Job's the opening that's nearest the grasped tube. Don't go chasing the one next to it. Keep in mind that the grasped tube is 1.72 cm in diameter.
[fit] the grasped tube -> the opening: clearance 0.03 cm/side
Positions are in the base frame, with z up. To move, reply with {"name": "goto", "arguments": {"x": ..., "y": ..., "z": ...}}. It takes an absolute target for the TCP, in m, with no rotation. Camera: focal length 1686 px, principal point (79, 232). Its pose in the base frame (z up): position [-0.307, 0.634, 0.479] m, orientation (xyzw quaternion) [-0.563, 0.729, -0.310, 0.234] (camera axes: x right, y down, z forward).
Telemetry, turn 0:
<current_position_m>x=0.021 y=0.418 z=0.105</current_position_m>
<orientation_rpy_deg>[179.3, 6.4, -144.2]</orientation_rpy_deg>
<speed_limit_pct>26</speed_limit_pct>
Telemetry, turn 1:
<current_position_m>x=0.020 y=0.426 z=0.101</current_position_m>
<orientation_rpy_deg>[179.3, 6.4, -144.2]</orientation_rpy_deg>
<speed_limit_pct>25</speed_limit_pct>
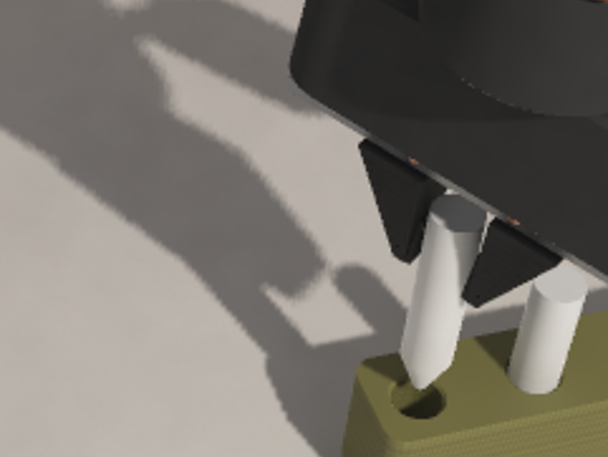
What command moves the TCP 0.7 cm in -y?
{"name": "goto", "arguments": {"x": 0.020, "y": 0.419, "z": 0.101}}

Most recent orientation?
[179.3, 6.4, -144.2]

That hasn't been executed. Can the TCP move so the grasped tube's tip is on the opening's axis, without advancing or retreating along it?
{"name": "goto", "arguments": {"x": 0.019, "y": 0.427, "z": 0.101}}

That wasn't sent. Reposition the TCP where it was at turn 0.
{"name": "goto", "arguments": {"x": 0.021, "y": 0.418, "z": 0.105}}
